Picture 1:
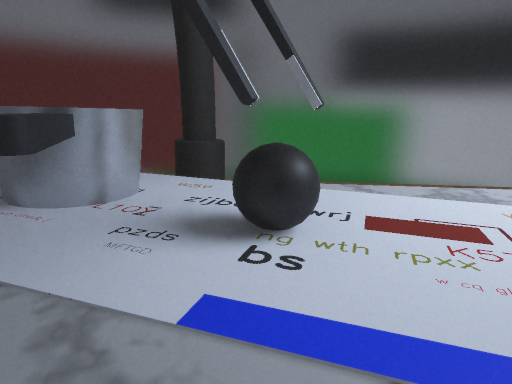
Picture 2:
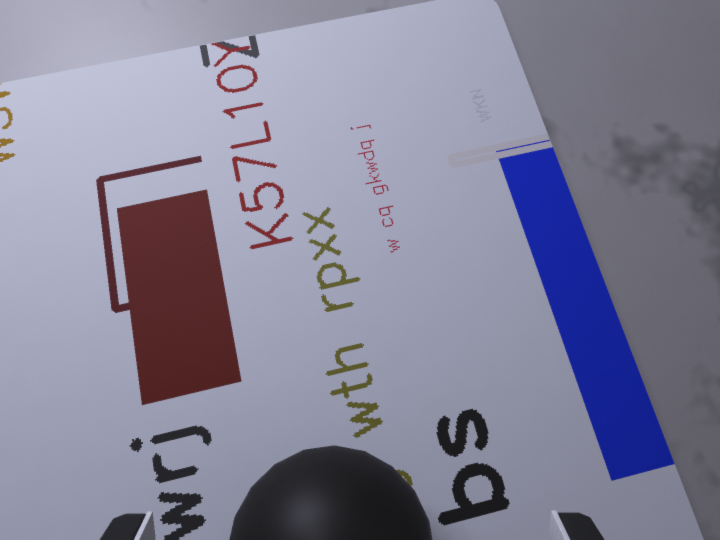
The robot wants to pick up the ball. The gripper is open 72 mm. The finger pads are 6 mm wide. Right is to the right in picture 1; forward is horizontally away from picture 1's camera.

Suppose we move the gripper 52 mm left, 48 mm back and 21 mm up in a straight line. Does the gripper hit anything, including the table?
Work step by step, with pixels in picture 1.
Path of the gripper's tip: (291, 105) to (168, 42)
Height above the table: 72 mm to 93 mm
Nothing is in the way.
Answer: No.
